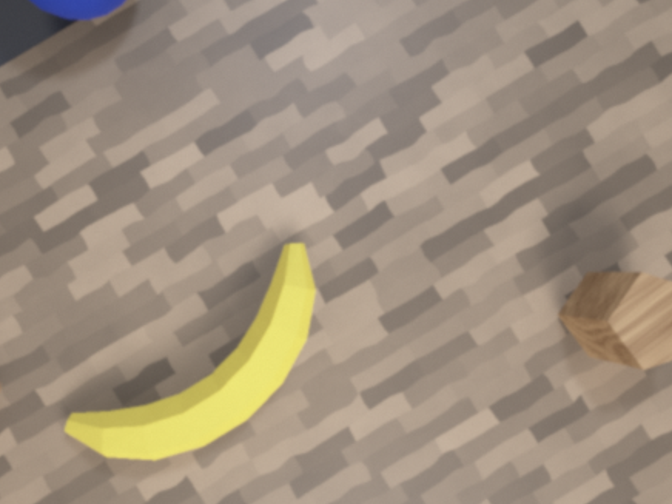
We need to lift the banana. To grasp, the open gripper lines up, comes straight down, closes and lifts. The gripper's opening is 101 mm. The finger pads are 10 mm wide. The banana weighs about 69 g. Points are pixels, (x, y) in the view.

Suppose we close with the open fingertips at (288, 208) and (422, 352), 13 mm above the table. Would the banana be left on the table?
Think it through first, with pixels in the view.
Way in: clear.
Between the pads: nothing. They close 8 mm to the side of it.
Answer: Yes
